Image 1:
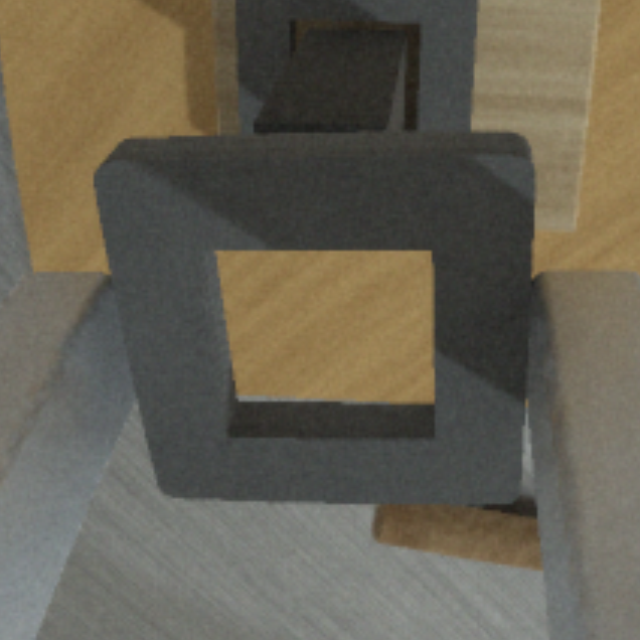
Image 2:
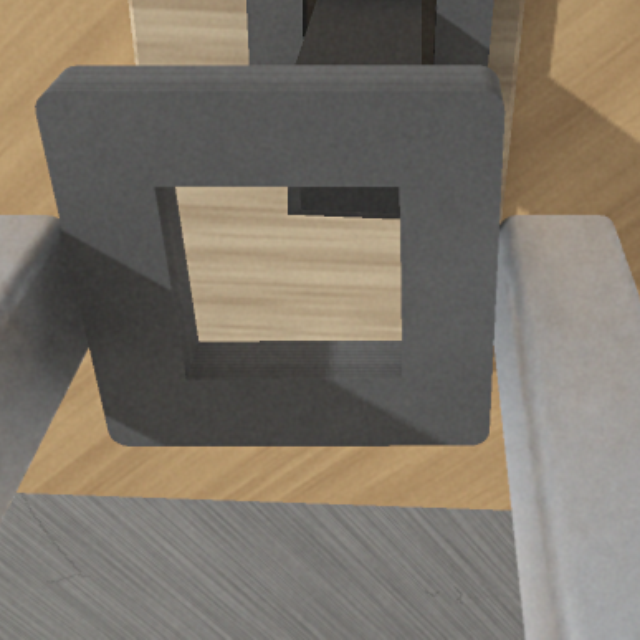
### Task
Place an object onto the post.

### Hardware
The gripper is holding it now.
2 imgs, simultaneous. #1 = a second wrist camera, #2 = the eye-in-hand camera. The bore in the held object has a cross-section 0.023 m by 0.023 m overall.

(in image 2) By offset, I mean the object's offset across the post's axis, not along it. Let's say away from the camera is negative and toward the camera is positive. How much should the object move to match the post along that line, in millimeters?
-1.8 mm
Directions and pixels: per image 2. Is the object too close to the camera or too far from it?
Too close
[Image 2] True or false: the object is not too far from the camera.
True
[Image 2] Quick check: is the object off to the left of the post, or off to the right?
It's off to the left.
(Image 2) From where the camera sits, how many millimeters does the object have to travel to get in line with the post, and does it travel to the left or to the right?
4.7 mm, to the right
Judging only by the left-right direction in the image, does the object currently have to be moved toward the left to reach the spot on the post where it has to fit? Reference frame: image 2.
No
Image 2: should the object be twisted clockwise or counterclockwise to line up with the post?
clockwise
